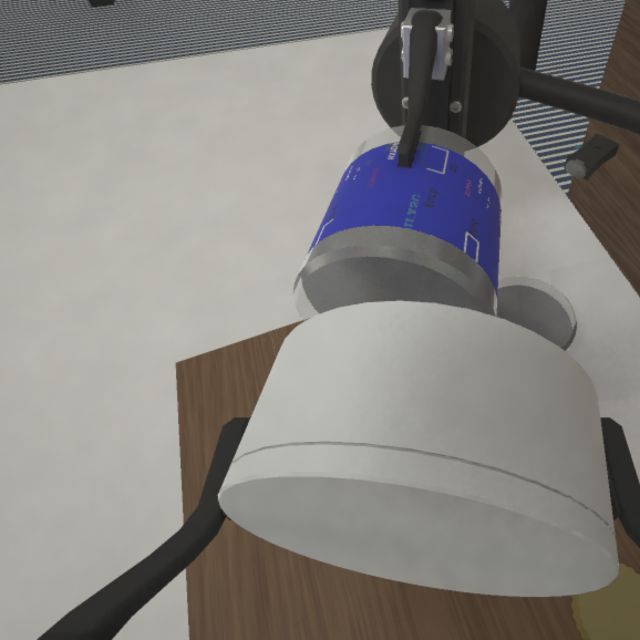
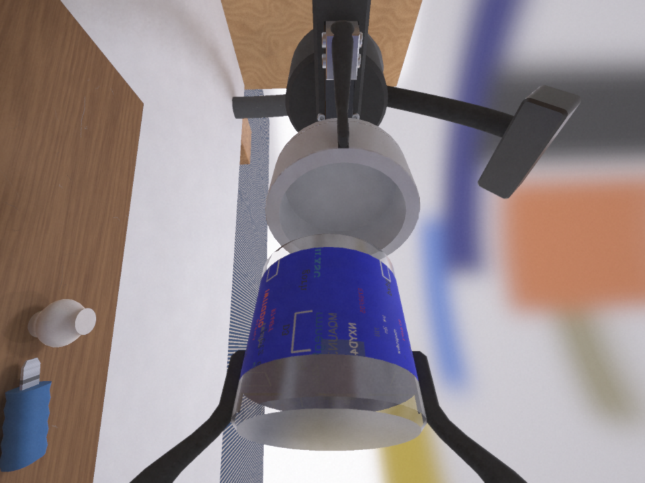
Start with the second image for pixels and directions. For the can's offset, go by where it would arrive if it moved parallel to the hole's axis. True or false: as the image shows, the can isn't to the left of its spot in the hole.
False
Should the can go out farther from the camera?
No
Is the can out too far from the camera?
Yes
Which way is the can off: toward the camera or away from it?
Away from the camera, 14.4 mm.
